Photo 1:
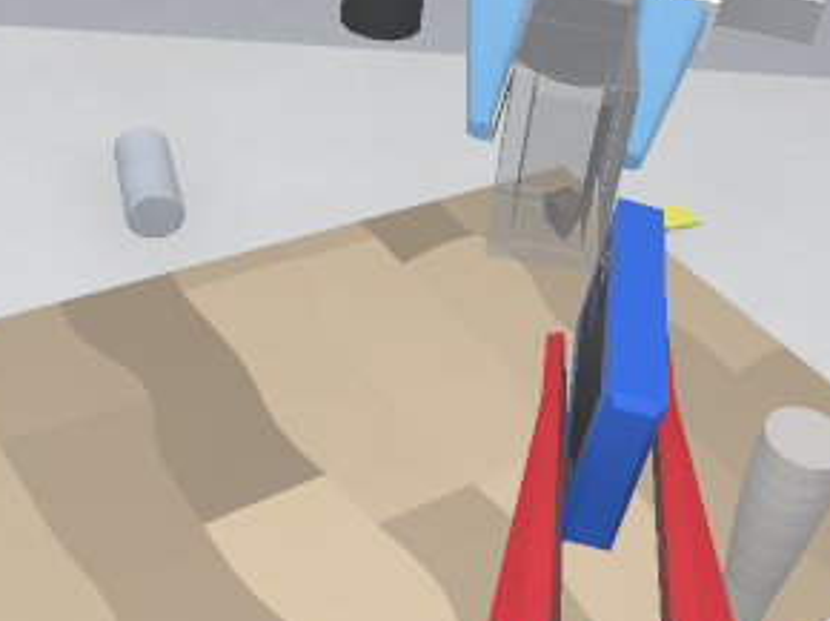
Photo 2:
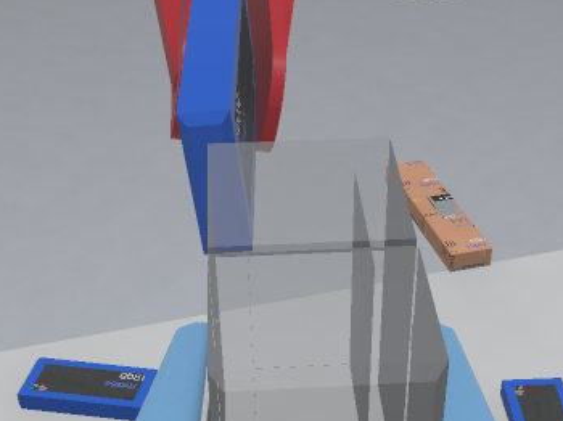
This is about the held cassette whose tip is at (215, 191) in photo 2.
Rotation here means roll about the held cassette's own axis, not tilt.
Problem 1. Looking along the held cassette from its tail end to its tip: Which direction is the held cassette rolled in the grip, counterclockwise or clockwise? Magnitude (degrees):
Clockwise, 17°
